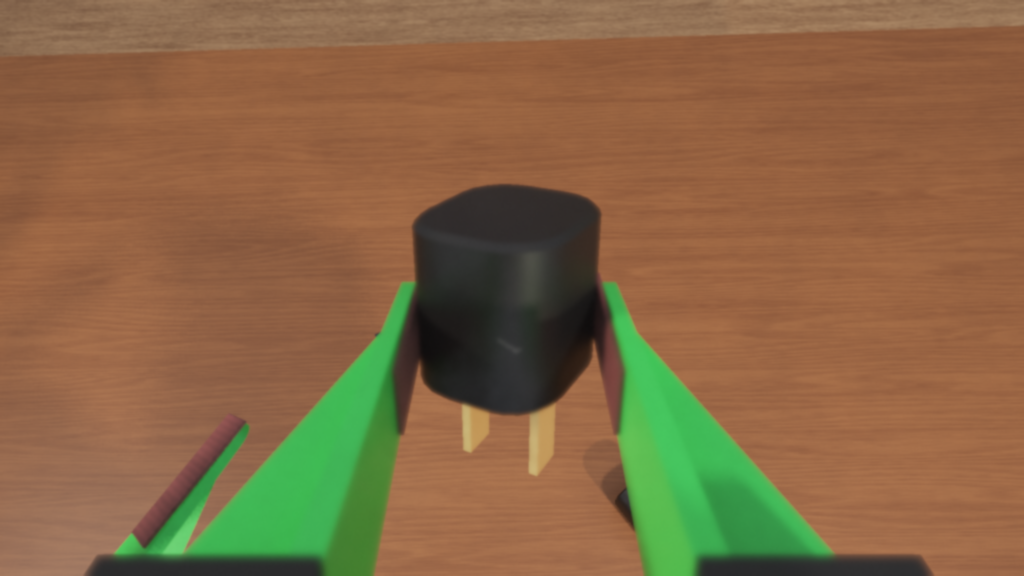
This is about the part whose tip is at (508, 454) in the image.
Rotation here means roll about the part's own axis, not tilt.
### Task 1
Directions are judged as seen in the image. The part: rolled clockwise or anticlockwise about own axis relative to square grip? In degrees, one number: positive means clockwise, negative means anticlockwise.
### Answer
+28
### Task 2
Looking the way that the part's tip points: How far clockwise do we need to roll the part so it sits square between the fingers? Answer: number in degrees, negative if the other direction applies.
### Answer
-28
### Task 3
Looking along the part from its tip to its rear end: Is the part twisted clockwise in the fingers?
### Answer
No
